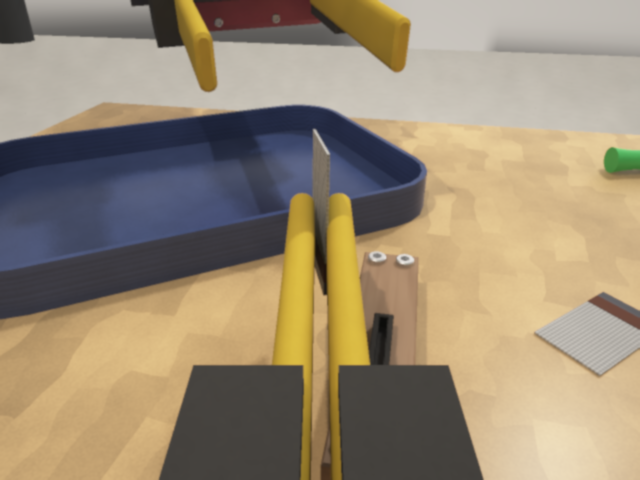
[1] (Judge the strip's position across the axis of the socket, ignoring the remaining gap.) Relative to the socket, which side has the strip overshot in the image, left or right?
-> Left
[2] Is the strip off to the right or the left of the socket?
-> It's off to the left.
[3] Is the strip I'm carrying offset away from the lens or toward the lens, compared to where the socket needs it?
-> It's offset away from the lens.
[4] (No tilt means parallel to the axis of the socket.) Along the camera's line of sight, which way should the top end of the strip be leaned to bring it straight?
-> Toward the camera
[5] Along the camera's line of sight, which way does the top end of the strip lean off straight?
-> Away from the camera
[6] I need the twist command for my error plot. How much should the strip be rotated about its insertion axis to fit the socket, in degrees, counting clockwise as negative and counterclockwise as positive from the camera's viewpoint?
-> -19.9°
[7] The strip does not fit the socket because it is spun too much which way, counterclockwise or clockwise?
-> counterclockwise
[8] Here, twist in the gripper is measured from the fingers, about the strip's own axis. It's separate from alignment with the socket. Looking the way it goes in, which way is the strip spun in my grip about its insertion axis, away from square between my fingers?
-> Counterclockwise
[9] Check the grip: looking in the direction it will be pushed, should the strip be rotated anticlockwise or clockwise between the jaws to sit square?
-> It should be rotated clockwise between the jaws.
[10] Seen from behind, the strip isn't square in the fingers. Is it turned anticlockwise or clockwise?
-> anticlockwise
